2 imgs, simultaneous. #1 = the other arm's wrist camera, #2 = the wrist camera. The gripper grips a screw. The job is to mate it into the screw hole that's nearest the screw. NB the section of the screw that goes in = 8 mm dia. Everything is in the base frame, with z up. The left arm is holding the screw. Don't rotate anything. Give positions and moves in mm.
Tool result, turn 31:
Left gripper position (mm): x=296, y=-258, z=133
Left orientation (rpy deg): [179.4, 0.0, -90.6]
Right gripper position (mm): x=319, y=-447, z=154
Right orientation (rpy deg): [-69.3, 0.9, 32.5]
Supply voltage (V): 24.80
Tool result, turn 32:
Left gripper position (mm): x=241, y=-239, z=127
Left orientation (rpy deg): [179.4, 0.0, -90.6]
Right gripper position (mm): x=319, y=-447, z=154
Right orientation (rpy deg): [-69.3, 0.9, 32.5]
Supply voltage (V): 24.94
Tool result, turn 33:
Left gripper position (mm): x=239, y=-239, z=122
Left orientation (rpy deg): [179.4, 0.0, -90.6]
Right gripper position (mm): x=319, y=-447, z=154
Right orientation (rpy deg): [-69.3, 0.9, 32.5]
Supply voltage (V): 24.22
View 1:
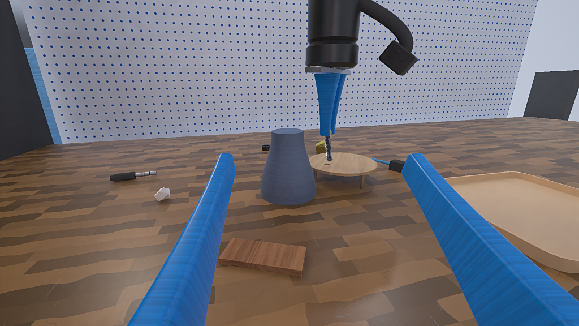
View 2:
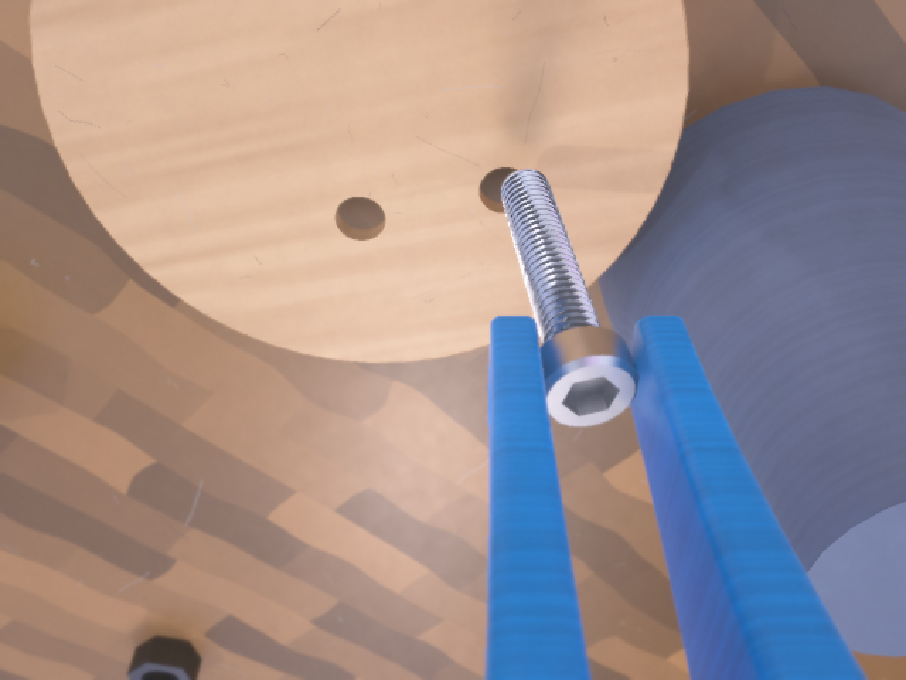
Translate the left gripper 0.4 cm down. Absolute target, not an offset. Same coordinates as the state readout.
x=239, y=-239, z=118
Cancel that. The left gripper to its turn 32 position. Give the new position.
x=241, y=-239, z=127
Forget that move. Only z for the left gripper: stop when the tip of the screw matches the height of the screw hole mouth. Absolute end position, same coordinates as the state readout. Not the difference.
x=239, y=-239, z=115
